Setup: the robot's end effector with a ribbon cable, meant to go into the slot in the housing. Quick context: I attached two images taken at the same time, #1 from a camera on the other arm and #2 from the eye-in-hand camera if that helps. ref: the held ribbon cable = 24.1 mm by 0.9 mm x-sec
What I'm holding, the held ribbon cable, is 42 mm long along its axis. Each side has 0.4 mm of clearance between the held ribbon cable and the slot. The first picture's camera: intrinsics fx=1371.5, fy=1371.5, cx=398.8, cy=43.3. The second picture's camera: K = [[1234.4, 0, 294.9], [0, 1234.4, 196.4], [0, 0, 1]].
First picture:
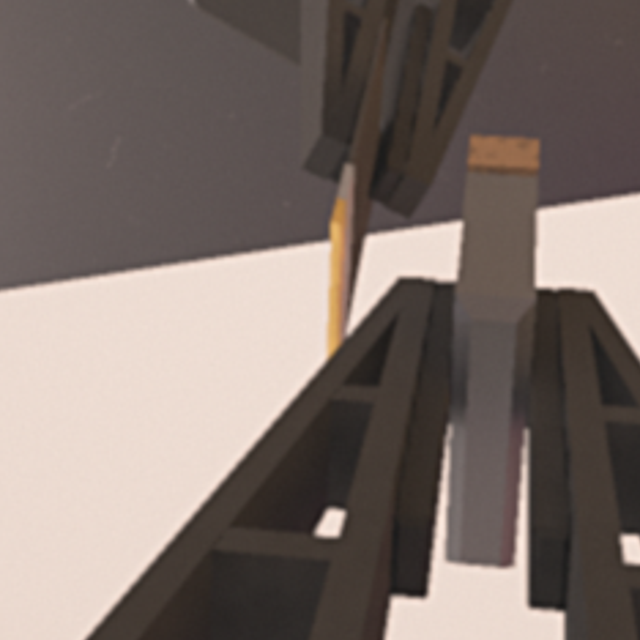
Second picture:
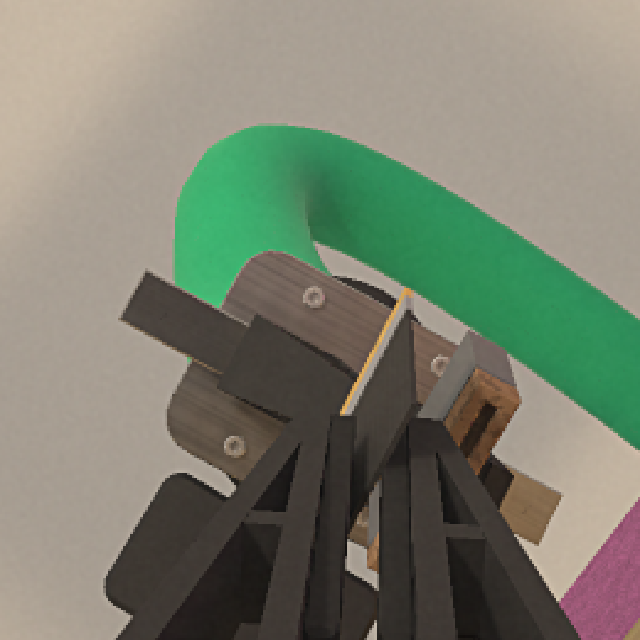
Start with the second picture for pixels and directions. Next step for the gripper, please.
Roll the ribbon cable 2 degrees clockwise, as seen from its tail end. Shift the ribbon cable 9 mm to the right and 15 mm away from the viewer. Then push it straight in.
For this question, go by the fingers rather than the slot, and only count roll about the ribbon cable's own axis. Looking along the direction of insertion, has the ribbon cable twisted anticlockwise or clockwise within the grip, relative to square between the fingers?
clockwise
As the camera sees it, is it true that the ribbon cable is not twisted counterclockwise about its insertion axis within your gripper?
Yes
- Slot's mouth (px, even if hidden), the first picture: (497, 265)
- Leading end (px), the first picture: (332, 321)
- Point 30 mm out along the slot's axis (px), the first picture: (506, 102)
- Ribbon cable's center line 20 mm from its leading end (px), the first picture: (357, 204)
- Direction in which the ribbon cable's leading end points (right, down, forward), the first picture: [-0.10, 0.48, -0.87]
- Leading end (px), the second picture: (365, 371)
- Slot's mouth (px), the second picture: (442, 487)
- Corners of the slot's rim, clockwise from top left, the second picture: (485, 402), (498, 409), (401, 569), (389, 563)
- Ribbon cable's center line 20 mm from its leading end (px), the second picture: (361, 428)
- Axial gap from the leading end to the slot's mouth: 0 mm
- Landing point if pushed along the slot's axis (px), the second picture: (365, 371)
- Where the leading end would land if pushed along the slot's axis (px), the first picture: (331, 322)
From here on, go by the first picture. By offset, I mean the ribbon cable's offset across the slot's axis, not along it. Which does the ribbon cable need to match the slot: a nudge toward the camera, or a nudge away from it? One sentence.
It needs a nudge toward the camera.
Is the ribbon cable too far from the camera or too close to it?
Too far from the camera, by 10 mm.
